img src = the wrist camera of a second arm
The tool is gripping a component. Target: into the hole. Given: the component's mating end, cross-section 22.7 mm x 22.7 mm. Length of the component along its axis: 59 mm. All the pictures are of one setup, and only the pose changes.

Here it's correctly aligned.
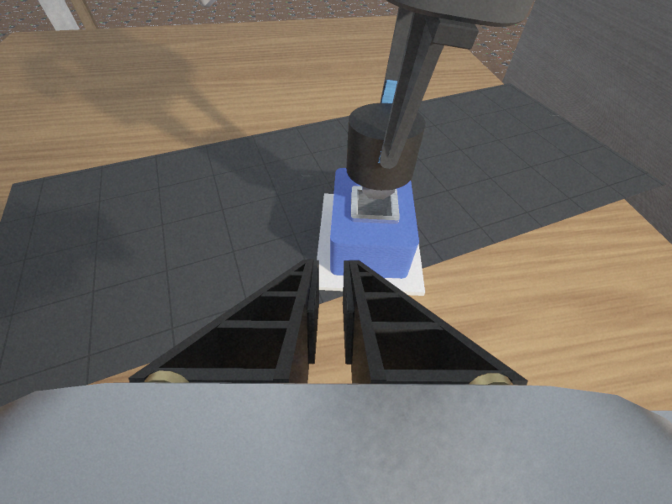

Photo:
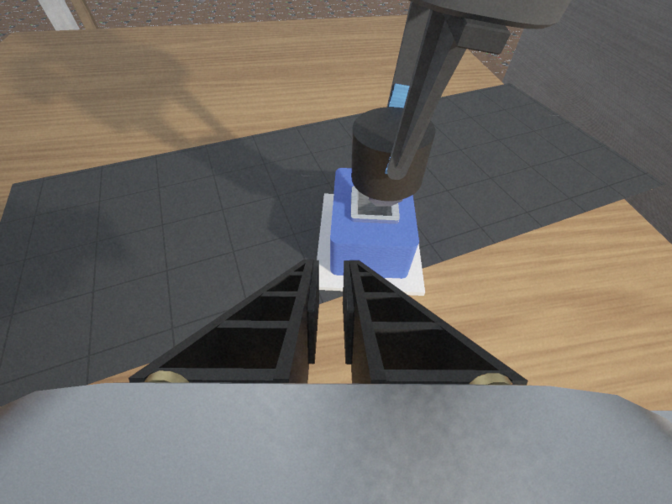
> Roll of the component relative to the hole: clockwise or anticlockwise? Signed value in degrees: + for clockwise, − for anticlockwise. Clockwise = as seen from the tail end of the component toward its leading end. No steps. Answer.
0
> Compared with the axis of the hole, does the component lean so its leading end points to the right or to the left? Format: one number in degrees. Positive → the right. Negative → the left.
1
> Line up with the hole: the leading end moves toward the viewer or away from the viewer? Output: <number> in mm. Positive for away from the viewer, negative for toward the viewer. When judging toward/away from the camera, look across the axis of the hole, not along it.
11.0
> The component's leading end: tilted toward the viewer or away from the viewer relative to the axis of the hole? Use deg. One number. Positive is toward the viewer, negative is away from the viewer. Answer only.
-4
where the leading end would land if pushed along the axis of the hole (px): (380, 213)

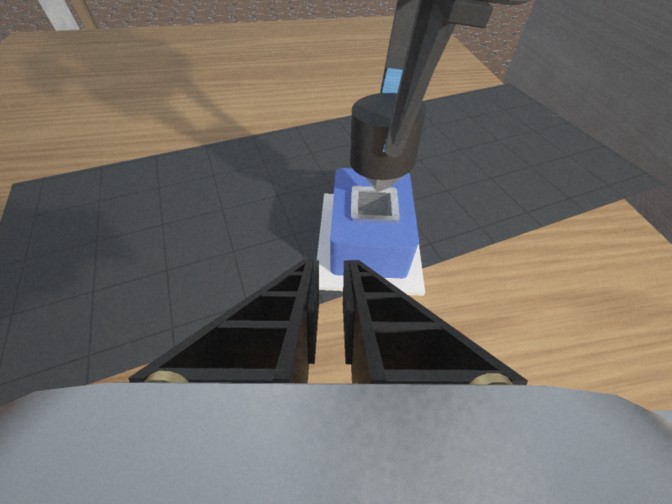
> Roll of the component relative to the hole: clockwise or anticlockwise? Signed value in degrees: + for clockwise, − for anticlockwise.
-31
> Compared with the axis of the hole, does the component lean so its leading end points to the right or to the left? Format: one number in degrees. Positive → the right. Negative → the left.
1
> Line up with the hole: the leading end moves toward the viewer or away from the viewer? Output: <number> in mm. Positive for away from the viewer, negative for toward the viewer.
-5.1
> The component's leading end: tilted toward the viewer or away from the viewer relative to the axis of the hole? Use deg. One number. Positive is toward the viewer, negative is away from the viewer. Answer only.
2
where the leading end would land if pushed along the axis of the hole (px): (377, 198)

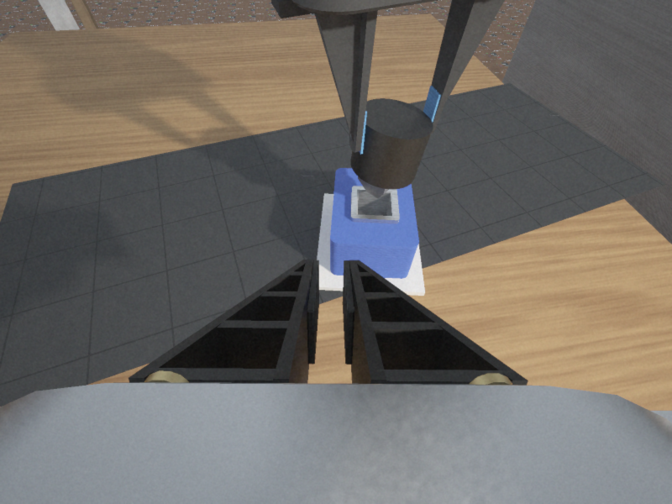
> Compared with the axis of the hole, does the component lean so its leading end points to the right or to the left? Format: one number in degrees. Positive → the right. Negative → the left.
-5
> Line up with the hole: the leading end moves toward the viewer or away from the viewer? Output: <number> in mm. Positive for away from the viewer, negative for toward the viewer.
-0.2
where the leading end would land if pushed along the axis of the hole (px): (374, 202)

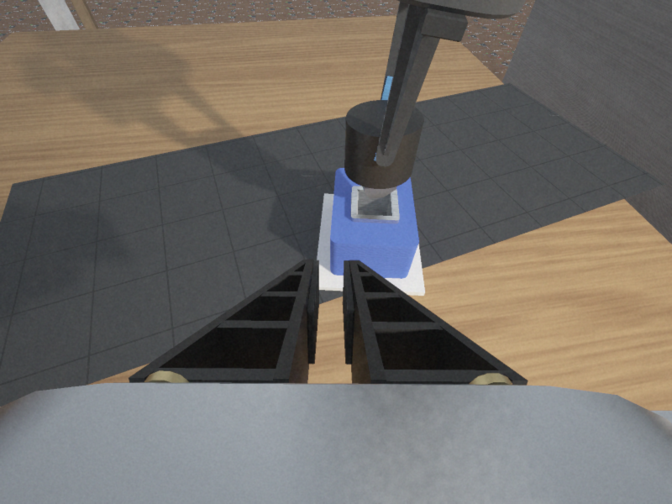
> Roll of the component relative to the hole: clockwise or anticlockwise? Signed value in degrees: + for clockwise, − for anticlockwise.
-12
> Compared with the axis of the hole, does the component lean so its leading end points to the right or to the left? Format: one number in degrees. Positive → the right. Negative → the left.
1
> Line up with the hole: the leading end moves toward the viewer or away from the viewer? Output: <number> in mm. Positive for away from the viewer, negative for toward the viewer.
2.6
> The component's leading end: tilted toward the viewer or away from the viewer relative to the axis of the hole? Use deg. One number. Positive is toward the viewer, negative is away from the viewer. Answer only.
0
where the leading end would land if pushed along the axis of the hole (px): (373, 204)

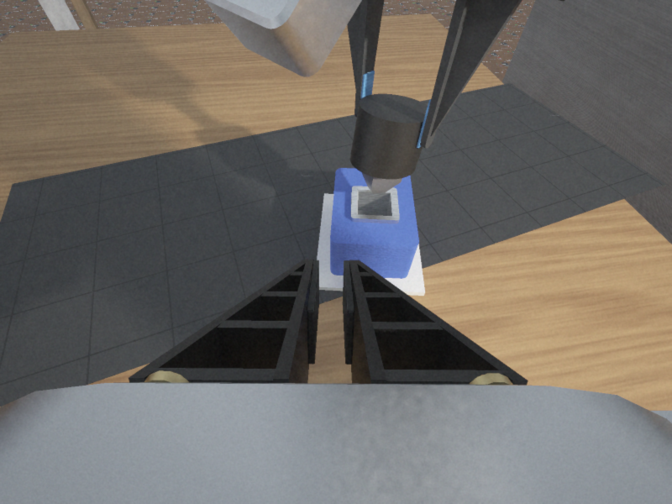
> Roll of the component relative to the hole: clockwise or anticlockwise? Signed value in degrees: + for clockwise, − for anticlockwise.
-22
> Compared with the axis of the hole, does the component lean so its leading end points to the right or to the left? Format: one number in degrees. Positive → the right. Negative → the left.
-5
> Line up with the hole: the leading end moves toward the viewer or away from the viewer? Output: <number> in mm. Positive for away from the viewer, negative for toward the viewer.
0.8
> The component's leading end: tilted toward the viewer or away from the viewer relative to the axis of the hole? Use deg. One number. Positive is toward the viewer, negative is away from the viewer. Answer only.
7
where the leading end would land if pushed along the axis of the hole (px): (374, 203)

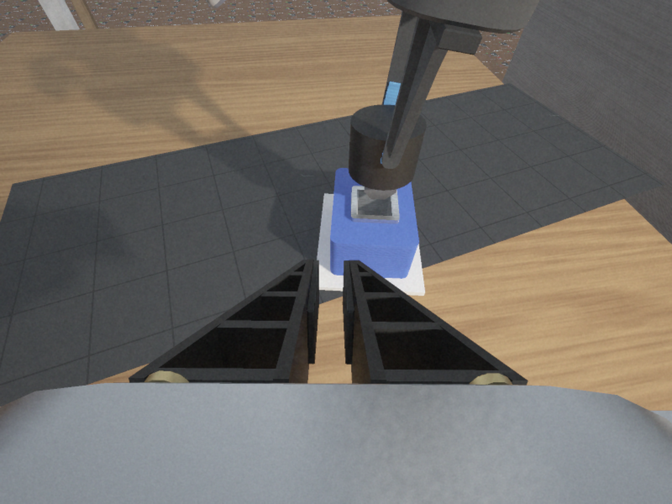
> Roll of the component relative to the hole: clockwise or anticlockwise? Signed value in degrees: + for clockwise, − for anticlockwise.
0
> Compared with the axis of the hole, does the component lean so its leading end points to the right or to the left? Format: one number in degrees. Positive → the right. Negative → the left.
0
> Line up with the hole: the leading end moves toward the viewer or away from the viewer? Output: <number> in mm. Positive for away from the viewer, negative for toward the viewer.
-2.4
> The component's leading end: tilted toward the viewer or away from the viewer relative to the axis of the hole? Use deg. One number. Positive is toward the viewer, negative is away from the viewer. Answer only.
0
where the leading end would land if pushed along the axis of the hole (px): (376, 200)

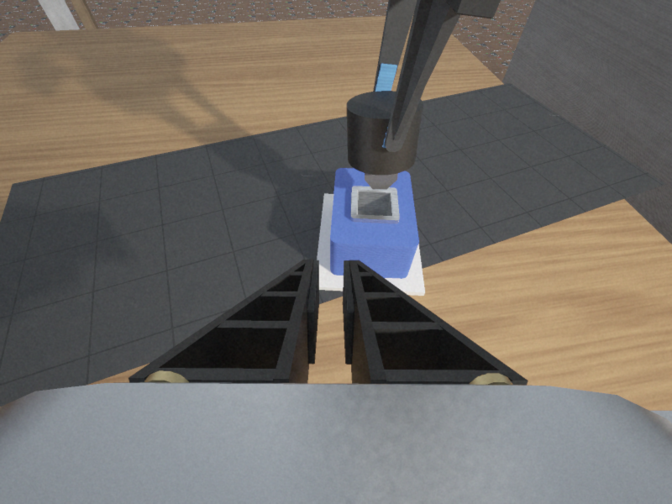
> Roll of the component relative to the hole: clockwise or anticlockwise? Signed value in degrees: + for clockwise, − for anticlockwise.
1
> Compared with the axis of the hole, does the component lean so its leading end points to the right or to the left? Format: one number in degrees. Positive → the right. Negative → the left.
5
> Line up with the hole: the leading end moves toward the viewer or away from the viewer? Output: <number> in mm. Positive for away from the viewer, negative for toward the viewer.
-3.9
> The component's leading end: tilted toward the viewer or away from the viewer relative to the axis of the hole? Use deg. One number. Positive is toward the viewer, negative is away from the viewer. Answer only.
5
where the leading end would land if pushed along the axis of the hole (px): (377, 199)
